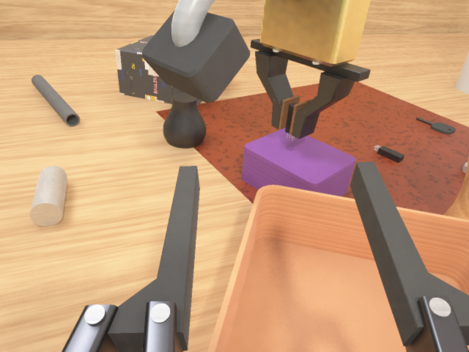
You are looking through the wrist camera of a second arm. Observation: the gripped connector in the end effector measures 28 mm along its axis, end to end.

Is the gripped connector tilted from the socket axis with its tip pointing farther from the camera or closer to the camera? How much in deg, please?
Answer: Hard to tell from this view: somewhere between 27° closer and 9° farther. A closer look or another angle would help.
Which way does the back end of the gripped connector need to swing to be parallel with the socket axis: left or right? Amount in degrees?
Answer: Hard to tell from this view: somewhere between 31° left and 6° right. A closer look or another angle would help.
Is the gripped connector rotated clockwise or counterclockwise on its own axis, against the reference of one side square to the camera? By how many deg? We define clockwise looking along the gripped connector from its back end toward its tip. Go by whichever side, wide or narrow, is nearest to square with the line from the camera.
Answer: Hard to tell from this view: probably between 51° clockwise and 11° counterclockwise. I'd look again from closer, or from another side.
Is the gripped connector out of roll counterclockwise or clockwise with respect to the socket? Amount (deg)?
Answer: Can't tell exactly from this view: probably between 18° clockwise and 44° counterclockwise. A closer look or another angle would help.
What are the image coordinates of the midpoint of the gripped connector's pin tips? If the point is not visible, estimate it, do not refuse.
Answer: (290, 139)
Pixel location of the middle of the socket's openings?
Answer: (289, 148)
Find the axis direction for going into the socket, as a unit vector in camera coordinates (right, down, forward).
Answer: [-0.07, 0.84, 0.54]
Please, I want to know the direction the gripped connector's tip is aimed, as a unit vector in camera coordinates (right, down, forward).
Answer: [-0.06, 0.83, 0.55]
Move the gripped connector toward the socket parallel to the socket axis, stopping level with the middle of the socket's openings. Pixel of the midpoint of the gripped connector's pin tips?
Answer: (288, 148)
